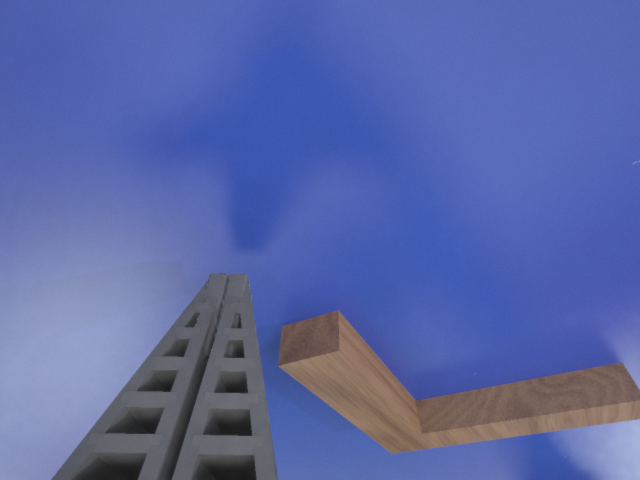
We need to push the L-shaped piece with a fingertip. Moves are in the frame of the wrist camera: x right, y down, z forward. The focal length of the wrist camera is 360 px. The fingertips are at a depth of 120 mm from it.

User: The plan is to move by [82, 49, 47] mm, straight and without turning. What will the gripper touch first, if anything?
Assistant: The L-shaped piece
